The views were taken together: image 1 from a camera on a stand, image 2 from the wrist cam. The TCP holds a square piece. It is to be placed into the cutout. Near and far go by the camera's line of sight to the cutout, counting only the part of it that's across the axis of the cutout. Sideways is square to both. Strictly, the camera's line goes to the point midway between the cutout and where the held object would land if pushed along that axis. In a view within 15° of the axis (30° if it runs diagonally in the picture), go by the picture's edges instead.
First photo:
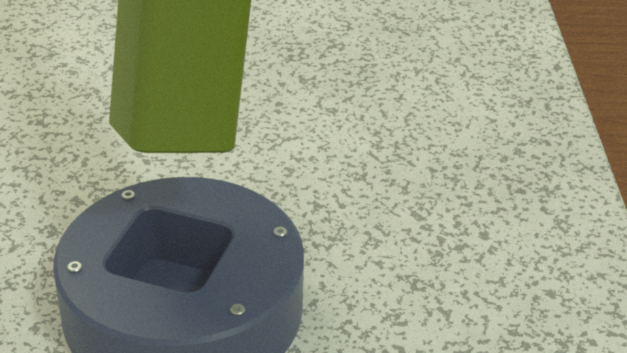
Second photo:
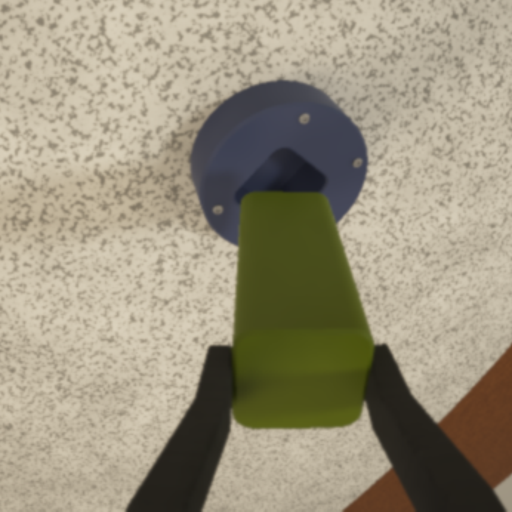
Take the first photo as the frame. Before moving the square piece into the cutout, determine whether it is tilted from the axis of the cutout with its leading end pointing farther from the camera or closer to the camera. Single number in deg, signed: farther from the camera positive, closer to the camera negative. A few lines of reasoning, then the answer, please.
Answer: If it were straight, the square piece would be seen about 54° from end-on
It's seen about 74° from end-on
Its rear end leans 74 - 54 = 20° farther from the camera, so its leading end points closer to the camera
=> -20

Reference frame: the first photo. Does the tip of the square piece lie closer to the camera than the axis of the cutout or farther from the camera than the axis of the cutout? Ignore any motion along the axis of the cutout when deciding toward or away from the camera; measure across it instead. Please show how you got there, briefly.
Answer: The first photo: leading end at [170, 137], cutout at [169, 247]
The second photo: leading end at [283, 231], cutout at [282, 190]
Let g be the gap along the axis, d the offset away from the first photo's camera, and s the offset to the right in the first photo
s ≈ 3.0 mm
In the first photo it looks 39.0 mm out along the axis: 0.75 g + 0.66 d = 39.0
In the second photo it looks 16.3 mm out along the axis: 0.64 g - 0.52 d - 0.56 s = 16.3
Solving: g = 39.6 mm, d = 14.1 mm
=> farther

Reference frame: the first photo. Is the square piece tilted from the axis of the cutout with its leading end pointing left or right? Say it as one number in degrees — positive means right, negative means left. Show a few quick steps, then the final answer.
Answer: Leading end at [170, 137]
30 mm back along its center line: [178, 55]
If it were straight, that would be at [166, 66]
The difference has a component of 13.2 px right
At about 2.92 px/mm, that's 13.2 / 2.92 = 4.5 mm
Its rear end leans asin(4.5 / 30) = 9° that way, so its leading end points left
=> -9

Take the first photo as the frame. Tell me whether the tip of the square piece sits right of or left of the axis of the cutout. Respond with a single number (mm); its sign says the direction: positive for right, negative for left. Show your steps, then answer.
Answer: Leading end at [170, 137], cutout at [169, 247]
Gap along the axis ≈ 39.6 mm
Pushed straight in, it lands at [176, 221]
Its miss has a component of 8.0 px right
Scale that way ≈ 2.69 px/mm
Offset = 8.0 / 2.69 = 3.0 mm
=> +3.0

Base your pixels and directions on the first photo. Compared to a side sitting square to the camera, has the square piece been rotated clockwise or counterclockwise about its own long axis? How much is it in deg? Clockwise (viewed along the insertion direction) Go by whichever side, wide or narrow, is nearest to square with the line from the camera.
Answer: 19° counterclockwise
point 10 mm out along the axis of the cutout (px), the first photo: [168, 226]
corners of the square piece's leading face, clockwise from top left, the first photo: [108, 122], [201, 123], [235, 152], [135, 153]
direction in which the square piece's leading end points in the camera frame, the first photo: [-0.13, 0.94, 0.30]
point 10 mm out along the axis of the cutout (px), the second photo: [288, 201]
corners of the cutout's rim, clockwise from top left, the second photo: [282, 144], [331, 181], [281, 231], [230, 199]
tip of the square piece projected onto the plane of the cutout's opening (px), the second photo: [258, 182]

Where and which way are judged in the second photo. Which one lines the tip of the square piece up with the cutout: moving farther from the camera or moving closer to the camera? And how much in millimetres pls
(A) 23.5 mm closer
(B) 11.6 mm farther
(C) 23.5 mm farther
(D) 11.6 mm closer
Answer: B

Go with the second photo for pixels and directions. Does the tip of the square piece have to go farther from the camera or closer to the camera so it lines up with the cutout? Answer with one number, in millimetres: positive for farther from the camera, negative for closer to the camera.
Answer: +11.6
